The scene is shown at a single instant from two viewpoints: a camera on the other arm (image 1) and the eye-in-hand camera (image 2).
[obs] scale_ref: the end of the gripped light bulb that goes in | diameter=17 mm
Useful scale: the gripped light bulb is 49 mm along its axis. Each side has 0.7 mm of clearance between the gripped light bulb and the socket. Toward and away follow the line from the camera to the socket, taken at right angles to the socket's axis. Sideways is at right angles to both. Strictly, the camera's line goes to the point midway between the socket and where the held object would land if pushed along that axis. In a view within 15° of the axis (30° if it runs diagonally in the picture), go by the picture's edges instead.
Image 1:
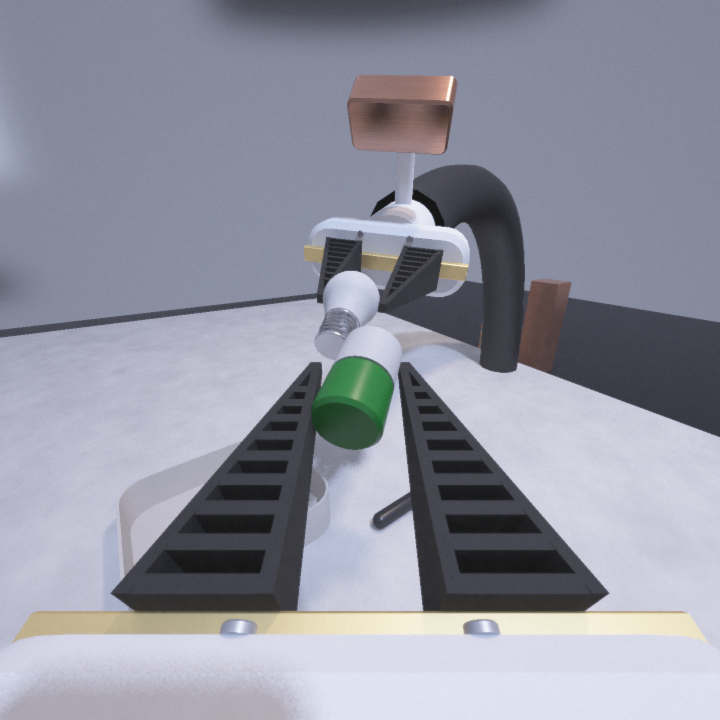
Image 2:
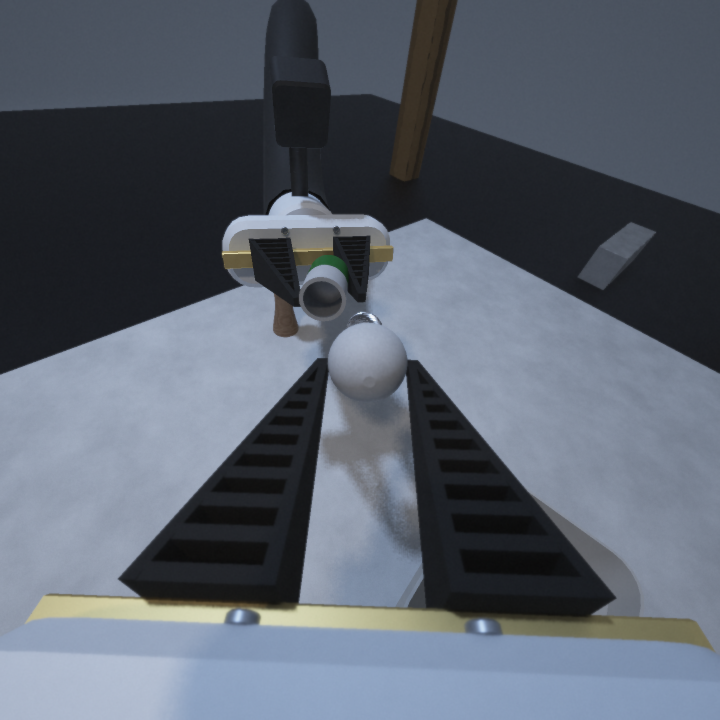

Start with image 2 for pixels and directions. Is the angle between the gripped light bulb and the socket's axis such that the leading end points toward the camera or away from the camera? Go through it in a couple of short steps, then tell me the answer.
If it were straight, the gripped light bulb would be seen about 28° from end-on
It's seen about 20° from end-on
Its back end leans 28 - 20 = 8° toward the camera, so its leading end points away from the camera
Answer: Away

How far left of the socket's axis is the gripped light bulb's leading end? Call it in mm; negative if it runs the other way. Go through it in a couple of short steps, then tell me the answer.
Leading end at (364,328), socket at (322,300)
Gap along the axis ≈ 10.6 mm
Pushed straight in, it lands at (364,318)
Its miss has a component of 43.7 px right
Scale that way ≈ 2.09 px/mm
Offset = 43.7 / 2.09 = 20.9 mm
Answer: -20.9

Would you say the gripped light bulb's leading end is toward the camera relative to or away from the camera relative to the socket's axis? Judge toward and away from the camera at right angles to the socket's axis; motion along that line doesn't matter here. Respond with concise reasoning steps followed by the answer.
Image 2: leading end at (364,328), socket at (322,300)
Image 1: leading end at (332,347), socket at (372,351)
Let g be the gap along the axis, d the offset away from image 2's camera, and s the offset to the right in image 2
s ≈ 20.9 mm
In image 2 it looks 7.1 mm out along the axis: 0.4 g + 0.9 d - 0.15 s = 7.1
In image 1 it looks -4.4 mm out along the axis: 0.61 g - 0.73 d - 0.29 s = -4.4
Solving: g = 10.7 mm, d = 6.6 mm
Answer: Away

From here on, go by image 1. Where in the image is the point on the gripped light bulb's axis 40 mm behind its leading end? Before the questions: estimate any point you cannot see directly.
(353,294)

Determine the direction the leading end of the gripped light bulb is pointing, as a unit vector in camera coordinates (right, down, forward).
[-0.22, 0.70, -0.68]

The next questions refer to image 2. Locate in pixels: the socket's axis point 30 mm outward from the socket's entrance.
(314,330)

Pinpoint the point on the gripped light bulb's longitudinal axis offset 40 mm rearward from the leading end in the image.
(368,368)

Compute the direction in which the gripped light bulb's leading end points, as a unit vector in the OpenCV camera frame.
[-0.02, -0.43, 0.90]

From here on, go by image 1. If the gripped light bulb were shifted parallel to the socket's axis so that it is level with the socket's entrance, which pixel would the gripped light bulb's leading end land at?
(323,362)
